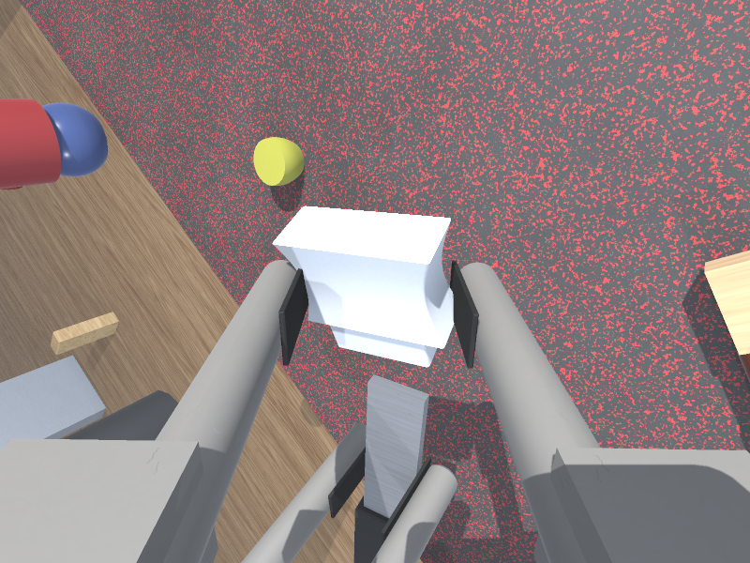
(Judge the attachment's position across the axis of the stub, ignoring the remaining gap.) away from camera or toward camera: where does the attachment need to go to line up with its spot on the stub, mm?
away from camera, 2 mm
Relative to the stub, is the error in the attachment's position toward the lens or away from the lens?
Toward the lens
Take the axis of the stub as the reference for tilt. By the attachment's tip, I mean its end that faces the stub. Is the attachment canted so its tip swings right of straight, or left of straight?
Right
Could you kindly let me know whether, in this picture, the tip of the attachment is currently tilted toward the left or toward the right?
The tip is tilted toward the right.
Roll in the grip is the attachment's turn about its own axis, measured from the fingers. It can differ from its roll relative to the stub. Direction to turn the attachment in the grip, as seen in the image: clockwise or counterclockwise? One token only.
counterclockwise
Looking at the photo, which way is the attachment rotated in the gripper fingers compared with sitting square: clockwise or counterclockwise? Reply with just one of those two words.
clockwise
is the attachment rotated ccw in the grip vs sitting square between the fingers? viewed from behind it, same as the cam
no
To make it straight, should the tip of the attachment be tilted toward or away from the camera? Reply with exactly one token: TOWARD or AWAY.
TOWARD
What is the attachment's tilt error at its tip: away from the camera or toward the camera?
The tip is off by 16.2° away from the camera.
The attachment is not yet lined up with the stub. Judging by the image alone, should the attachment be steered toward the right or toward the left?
Toward the right
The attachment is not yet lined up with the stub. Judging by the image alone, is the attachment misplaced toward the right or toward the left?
Toward the left
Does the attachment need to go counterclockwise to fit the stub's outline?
No
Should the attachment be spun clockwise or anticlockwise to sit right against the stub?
clockwise
